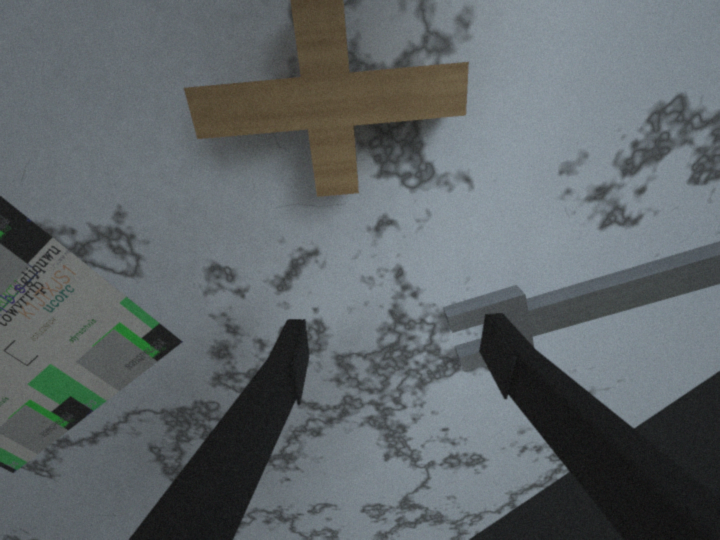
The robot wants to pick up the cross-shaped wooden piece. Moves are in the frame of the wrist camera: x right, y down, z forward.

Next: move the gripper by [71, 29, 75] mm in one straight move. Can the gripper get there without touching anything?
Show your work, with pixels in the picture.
Path of the gripper's tip: [394, 335] to [500, 359]
Height above the table: 77 mm to 22 mm
Nothing is in the way.
Answer: Yes.

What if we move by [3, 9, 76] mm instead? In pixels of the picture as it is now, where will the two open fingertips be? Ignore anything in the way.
[332, 327] and [440, 324]

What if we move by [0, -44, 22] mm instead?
[315, 227] and [463, 222]
